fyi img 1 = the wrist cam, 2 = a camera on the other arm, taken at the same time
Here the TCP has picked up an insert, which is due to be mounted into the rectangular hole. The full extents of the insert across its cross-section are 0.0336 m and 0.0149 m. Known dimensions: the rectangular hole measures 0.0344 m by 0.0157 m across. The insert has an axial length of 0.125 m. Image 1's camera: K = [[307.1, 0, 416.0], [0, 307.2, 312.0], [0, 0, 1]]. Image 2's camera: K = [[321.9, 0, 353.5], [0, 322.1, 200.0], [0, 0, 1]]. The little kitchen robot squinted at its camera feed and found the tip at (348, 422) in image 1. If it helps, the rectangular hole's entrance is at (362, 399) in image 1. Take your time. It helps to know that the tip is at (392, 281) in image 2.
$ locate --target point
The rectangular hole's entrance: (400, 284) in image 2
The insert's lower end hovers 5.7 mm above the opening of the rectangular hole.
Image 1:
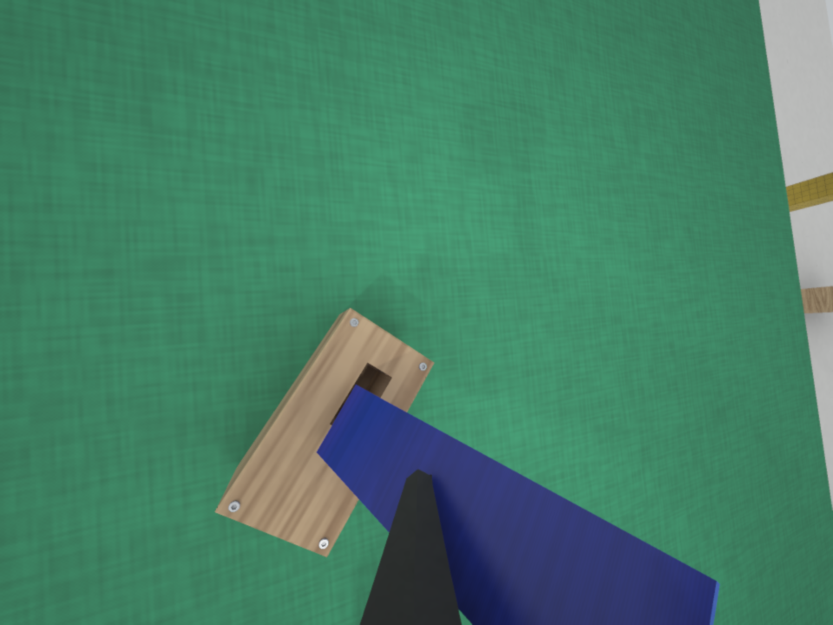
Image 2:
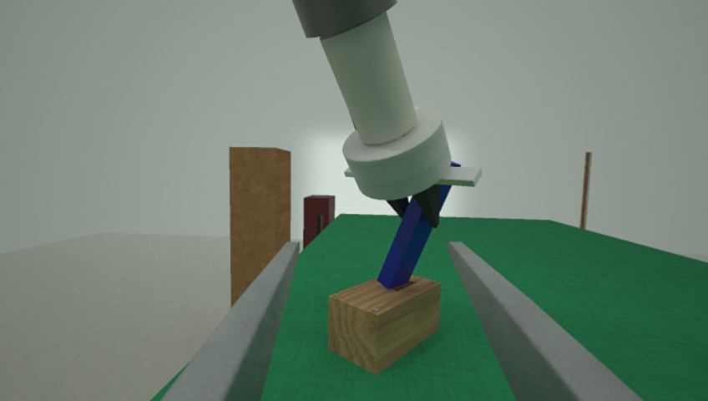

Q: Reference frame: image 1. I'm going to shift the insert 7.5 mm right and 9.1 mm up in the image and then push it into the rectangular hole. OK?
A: No. Tilt the insert's tail end 20° left and 9° up in the image, pivoting on its tip. Then make that move, and slide it straight in.

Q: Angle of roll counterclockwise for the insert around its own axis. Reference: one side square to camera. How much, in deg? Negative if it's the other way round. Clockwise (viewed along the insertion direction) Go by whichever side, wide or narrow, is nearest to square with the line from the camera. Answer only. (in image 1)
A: +9

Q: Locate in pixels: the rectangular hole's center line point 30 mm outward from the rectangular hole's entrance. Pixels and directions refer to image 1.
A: (375, 413)

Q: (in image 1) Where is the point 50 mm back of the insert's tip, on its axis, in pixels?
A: (415, 473)

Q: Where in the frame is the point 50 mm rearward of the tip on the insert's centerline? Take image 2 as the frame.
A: (412, 236)

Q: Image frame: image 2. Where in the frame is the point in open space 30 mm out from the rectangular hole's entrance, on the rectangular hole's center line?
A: (401, 254)

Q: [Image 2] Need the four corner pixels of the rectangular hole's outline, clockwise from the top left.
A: (383, 287), (403, 278), (416, 282), (397, 291)

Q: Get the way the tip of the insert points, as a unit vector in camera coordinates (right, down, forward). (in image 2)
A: [-0.33, 0.90, 0.28]

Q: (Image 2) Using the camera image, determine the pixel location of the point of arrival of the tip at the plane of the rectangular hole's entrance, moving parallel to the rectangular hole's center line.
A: (392, 287)

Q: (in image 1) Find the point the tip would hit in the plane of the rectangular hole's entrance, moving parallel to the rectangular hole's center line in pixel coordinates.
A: (346, 419)
